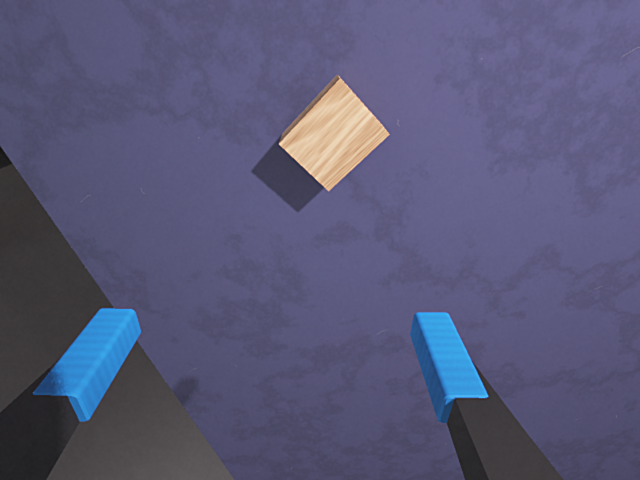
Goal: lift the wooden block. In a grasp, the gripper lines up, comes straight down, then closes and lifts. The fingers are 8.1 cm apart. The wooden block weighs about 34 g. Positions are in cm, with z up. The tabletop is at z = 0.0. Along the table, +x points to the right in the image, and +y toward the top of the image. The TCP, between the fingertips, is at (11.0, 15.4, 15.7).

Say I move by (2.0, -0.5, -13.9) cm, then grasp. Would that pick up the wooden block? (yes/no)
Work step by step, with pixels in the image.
Open fingertips: (264, 178) and (390, 180)
Their height above the table: 1.8 cm
Way in: clear.
The fingers overlap it by 1.0 cm from their tips.
They meet a corner or a slope.
That's too steep for friction to hold.
Answer: no

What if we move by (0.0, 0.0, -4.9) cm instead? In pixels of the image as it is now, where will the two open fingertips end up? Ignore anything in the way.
(189, 239) and (383, 242)

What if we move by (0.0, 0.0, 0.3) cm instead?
(134, 327) and (413, 330)

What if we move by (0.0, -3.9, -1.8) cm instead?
(183, 365) and (388, 367)

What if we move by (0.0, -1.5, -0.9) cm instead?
(161, 335) and (399, 338)
